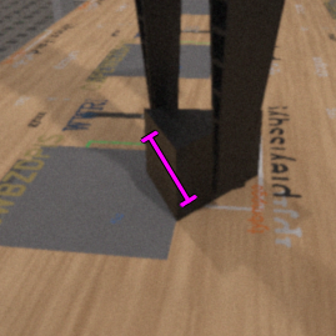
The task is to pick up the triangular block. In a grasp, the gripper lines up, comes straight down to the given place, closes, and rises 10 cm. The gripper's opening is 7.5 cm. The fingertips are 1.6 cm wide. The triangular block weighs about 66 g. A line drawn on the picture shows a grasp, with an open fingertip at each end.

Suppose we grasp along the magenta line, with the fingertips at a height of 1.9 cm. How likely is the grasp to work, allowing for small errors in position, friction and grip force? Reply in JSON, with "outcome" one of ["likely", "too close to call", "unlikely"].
{"outcome": "likely"}
